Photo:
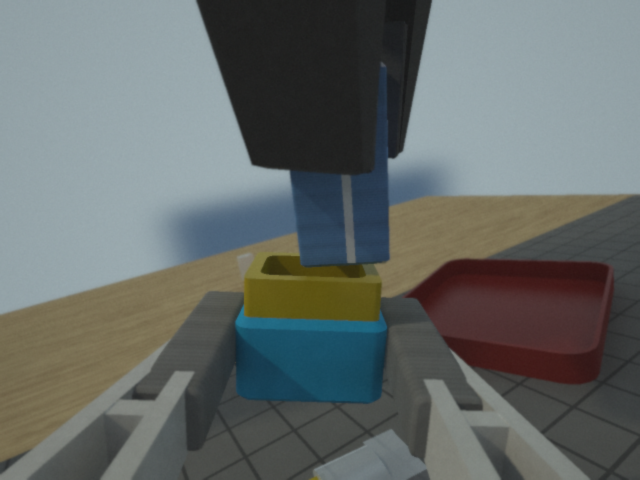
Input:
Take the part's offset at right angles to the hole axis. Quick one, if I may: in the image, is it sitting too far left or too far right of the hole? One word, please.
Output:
right

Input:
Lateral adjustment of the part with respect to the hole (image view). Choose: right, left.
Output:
Left

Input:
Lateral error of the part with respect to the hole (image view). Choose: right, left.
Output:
Right

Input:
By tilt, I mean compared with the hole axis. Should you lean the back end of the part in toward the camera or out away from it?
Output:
away

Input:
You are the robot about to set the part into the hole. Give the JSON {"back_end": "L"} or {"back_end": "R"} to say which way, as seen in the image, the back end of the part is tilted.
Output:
{"back_end": "L"}

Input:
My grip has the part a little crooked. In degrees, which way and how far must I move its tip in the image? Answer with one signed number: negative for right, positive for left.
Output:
7°

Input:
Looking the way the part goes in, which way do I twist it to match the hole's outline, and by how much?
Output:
Counterclockwise, 4°

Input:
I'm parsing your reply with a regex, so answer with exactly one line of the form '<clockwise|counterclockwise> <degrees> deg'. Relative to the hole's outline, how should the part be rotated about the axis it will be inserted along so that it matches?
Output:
counterclockwise 4 deg

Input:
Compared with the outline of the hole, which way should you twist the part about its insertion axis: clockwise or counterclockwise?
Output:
Twist it counterclockwise.

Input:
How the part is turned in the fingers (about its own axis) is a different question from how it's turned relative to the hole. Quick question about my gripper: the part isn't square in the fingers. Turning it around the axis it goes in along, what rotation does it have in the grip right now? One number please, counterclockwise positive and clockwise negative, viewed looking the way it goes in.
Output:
19°

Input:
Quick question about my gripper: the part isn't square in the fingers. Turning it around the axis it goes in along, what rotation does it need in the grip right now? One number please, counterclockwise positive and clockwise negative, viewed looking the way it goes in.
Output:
-19°
